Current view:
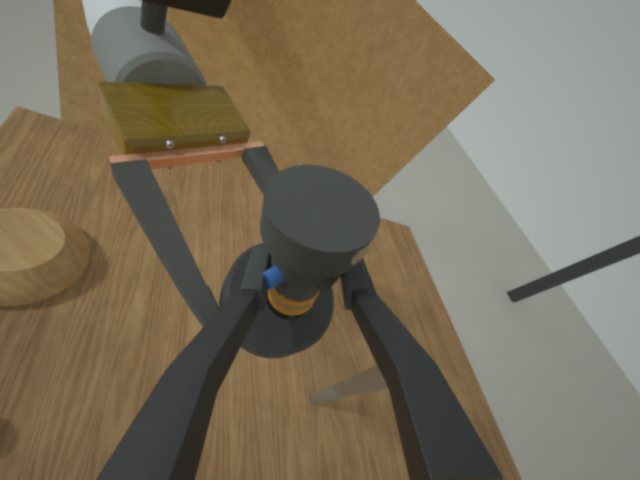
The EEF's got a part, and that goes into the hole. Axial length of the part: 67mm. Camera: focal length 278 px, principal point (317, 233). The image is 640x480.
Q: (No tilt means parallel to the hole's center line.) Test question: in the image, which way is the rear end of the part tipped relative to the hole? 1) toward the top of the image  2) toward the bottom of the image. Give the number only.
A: 1
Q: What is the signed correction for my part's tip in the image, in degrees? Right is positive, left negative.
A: -12°
